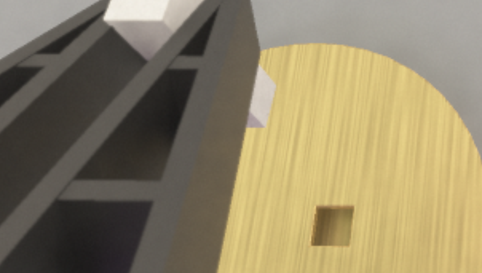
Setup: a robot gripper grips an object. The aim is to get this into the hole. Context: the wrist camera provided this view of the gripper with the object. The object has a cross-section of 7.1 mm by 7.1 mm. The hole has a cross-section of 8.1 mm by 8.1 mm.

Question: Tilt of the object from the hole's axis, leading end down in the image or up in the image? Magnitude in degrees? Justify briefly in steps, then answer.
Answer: Leading end at x=248, y=106
20 mm back along its center line: x=188, y=43
If it were straight, that would be at x=194, y=60
The difference has a component of 18.7 px up in the image
At about 7.23 px/mm, that's 18.7 / 7.23 = 2.6 mm
Its tail end leans asin(2.6 / 20) = 7° that way, so its leading end points down in the image
Final answer: 7 deg down
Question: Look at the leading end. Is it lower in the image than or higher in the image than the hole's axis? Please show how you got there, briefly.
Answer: Leading end at x=248, y=106, hole at x=331, y=225
Gap along the axis ≈ 55.8 mm
Pushed straight in, it lands at x=339, y=182
Its miss has a component of 43.8 px up in the image
Scale that way ≈ 4.75 px/mm
Offset = 43.8 / 4.75 = 9.2 mm
Final answer: Higher
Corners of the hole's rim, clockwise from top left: x=315, y=206, x=353, y=206, x=348, y=245, x=309, y=245
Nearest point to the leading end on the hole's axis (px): x=234, y=165
